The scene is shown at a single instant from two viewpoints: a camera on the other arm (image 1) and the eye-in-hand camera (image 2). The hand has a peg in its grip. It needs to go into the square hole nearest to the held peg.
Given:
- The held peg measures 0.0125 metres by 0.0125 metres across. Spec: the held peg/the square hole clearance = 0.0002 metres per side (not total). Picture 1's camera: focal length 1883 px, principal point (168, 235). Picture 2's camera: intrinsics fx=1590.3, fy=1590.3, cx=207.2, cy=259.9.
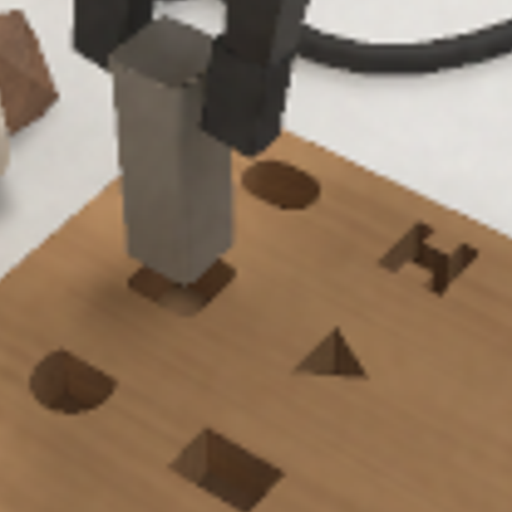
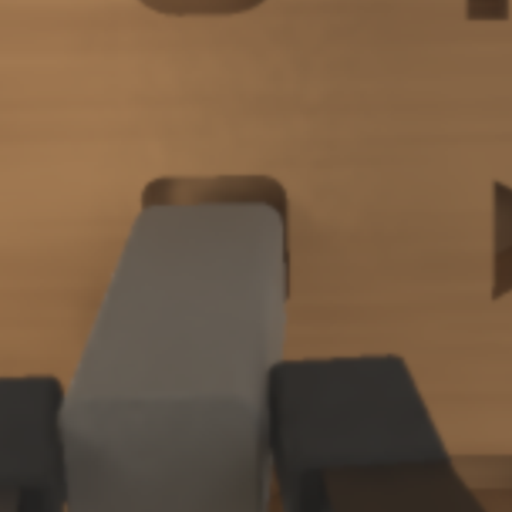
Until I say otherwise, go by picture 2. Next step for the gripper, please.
It's lined up and straight, so push it straight in.
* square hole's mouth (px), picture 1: (182, 277)
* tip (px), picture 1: (180, 246)
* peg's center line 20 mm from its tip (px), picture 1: (174, 148)
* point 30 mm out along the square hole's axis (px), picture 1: (173, 130)
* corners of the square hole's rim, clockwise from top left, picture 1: (121, 284), (175, 235), (242, 270), (189, 321)
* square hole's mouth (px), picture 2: (215, 245)
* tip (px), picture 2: (210, 273)
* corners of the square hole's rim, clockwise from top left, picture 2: (139, 177), (286, 174), (290, 312), (147, 314)
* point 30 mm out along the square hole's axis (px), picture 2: (182, 388)
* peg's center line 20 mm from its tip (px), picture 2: (188, 370)
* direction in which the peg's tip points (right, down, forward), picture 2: [0.08, -0.34, 0.94]
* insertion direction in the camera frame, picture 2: [0.08, -0.34, 0.94]
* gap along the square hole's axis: 6.8 mm
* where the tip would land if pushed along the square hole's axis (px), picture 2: (216, 246)
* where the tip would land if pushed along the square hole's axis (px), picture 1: (182, 278)
